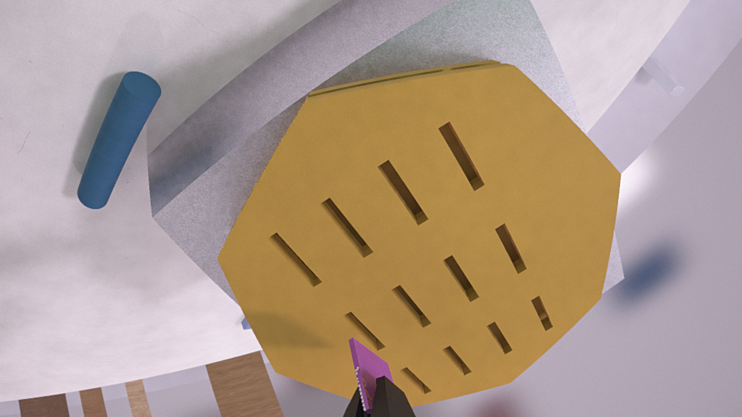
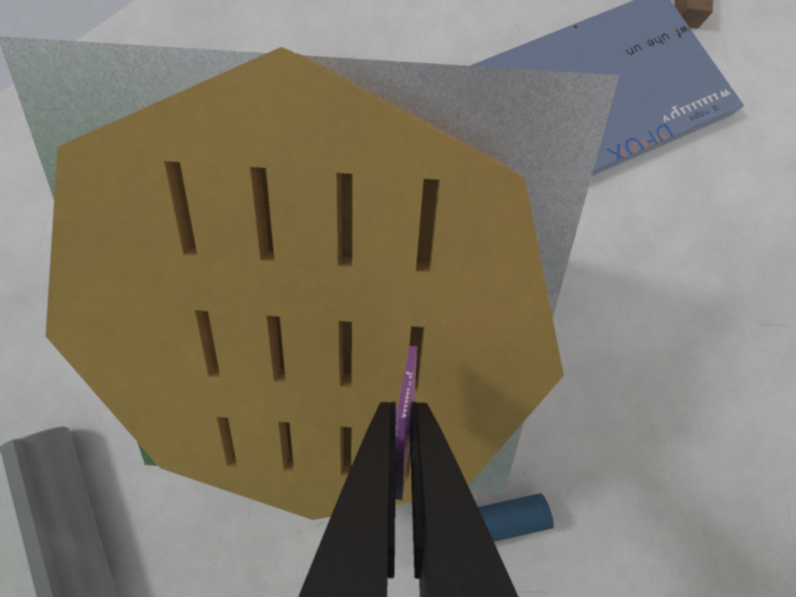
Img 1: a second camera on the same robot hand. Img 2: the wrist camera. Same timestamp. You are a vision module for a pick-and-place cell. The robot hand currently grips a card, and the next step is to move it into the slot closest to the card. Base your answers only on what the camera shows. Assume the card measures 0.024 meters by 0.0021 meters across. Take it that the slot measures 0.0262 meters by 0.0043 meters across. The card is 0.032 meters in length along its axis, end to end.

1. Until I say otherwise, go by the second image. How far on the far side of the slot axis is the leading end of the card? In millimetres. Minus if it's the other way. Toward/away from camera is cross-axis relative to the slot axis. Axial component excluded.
-1
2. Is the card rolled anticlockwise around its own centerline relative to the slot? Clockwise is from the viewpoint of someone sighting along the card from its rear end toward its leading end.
yes
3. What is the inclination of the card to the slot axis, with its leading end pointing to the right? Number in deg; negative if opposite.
4
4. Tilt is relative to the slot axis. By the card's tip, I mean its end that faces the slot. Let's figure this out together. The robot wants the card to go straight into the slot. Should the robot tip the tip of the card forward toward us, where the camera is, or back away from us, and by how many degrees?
Forward toward us, 6 degrees.
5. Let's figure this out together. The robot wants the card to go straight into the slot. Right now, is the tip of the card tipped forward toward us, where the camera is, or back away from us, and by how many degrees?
Back away from us, 6 degrees.
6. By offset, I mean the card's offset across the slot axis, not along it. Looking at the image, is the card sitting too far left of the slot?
Yes
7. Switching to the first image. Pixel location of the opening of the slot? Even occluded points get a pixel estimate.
[364, 332]
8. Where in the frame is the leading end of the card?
[368, 352]
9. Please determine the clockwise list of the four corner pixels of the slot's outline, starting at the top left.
[342, 316], [350, 311], [385, 346], [377, 350]
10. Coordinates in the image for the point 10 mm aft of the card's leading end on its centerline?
[374, 371]
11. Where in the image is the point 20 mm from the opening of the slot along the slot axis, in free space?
[368, 369]
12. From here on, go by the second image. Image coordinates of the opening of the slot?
[414, 360]
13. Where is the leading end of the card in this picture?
[411, 381]
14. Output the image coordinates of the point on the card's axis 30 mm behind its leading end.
[400, 454]
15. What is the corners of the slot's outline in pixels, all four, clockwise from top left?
[411, 326], [424, 327], [417, 392], [405, 391]
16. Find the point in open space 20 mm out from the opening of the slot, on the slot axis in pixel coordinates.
[413, 403]
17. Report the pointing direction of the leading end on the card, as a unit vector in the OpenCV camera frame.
[0.12, -0.36, 0.93]
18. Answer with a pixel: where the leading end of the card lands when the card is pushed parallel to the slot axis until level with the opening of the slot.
[412, 359]
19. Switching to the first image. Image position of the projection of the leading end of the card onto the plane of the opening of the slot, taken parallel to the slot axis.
[367, 332]
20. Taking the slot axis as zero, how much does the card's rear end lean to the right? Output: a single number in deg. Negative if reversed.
7
